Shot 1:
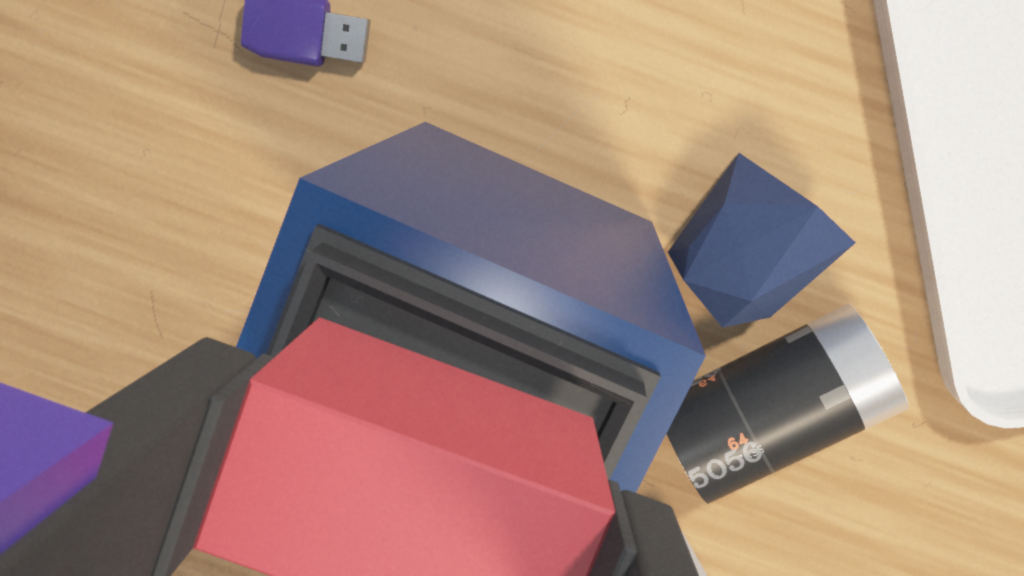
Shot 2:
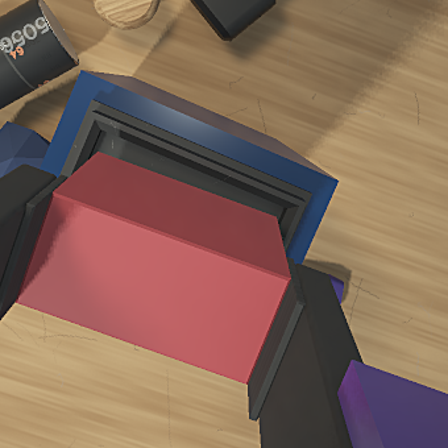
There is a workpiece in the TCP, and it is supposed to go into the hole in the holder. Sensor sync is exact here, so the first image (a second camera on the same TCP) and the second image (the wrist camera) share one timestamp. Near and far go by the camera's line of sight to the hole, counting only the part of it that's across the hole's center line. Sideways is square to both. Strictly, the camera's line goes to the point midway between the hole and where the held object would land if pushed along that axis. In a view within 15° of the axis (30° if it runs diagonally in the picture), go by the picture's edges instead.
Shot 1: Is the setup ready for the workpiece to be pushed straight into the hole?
No. Swing the workpiece's back end 6° farther from the camera, pivoting on its leading end. Roll it 3° clockwise, as seen from its back end. Then guide it straight in.
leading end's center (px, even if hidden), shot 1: x=433, y=431
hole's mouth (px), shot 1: x=438, y=418
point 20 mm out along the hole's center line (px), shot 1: x=417, y=470
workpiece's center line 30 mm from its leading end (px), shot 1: x=410, y=503
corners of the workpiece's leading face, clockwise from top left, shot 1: x=321, y=320, x=588, y=418, x=540, y=537, x=279, y=443
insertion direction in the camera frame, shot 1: [0.07, -0.23, 0.97]
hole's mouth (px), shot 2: x=172, y=221
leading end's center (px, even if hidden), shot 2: x=172, y=225
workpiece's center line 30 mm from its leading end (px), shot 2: x=157, y=273
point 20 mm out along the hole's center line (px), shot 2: x=169, y=241
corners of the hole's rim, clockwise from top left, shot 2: x=99, y=129, x=288, y=210, x=244, y=310, x=55, y=233
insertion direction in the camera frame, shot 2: [-0.05, -0.07, 1.00]
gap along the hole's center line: 0.50 cm
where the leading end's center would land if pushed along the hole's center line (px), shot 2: x=173, y=221
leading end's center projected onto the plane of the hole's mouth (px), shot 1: x=437, y=419
